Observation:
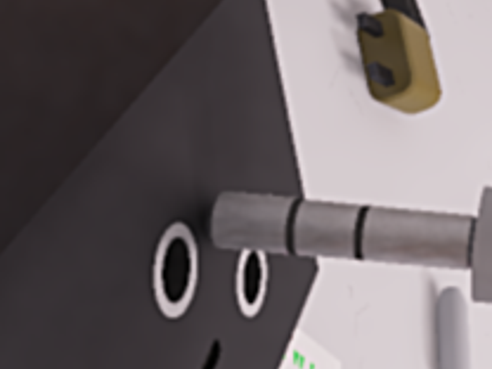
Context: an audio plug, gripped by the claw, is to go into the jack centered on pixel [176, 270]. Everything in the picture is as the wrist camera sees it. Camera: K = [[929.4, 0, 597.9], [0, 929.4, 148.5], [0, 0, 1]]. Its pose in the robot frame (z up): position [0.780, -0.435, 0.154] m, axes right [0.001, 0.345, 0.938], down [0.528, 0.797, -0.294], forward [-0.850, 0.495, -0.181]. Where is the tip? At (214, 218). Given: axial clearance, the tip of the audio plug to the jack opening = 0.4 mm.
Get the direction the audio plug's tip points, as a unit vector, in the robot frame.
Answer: [-0.03, -0.43, -0.90]

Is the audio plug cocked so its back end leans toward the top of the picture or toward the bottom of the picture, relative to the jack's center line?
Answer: down

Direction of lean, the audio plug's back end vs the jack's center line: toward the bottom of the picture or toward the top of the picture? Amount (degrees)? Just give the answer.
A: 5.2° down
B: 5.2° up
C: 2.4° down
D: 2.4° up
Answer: A

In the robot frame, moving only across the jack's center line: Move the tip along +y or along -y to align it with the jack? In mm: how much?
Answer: -y, 1 mm

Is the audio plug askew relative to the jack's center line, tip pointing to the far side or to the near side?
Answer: near side

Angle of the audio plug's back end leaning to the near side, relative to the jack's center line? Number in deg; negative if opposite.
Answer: -1.7

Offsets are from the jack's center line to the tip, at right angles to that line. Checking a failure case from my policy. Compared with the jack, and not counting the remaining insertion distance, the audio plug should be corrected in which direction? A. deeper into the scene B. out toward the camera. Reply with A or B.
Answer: B

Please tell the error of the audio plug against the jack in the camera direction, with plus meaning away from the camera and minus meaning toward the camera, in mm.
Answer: +8 mm

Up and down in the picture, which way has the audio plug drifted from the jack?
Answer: Up

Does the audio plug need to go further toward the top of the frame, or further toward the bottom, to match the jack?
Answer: Further toward the bottom

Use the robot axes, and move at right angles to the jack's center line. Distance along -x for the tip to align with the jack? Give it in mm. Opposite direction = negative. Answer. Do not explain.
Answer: -10
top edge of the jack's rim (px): (178, 236)
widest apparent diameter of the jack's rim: 68 px
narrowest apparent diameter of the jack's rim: 30 px
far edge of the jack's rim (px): (190, 269)
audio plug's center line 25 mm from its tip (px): (435, 239)
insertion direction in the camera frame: [-1.00, 0.00, 0.00]
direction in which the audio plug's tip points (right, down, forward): [-1.00, -0.10, -0.02]
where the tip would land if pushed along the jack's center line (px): (210, 218)
